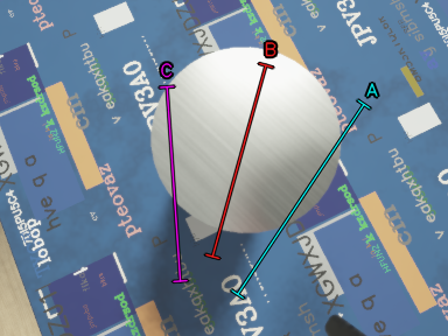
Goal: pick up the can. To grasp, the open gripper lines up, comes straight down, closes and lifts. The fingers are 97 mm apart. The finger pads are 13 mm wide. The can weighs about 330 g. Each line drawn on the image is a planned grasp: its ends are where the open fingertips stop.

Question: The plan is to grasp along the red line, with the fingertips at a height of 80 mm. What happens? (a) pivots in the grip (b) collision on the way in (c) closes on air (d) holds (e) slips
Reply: d
